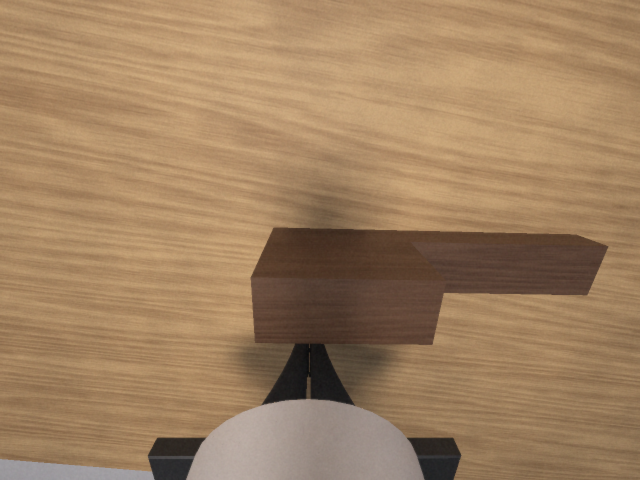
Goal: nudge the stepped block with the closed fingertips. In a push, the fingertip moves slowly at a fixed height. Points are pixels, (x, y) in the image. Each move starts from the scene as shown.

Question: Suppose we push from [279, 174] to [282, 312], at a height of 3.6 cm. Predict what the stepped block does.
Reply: It slides, and turns counterclockwise by about 20° (seen from above).

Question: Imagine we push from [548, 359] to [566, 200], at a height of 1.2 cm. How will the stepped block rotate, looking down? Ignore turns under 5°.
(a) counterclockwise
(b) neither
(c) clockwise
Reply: a

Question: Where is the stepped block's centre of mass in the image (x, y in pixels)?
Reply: [393, 271]

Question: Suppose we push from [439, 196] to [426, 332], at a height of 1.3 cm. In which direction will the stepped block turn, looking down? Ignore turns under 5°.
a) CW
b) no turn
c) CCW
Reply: a

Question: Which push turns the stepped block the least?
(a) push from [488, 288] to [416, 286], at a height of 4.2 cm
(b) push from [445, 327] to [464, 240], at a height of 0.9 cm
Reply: (a)

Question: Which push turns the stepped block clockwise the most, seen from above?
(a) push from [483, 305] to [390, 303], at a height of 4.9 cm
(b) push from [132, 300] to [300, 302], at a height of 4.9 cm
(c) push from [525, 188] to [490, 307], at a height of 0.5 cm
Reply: (c)

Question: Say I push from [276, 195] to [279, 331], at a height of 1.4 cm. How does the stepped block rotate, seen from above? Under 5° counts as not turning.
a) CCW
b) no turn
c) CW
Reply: a
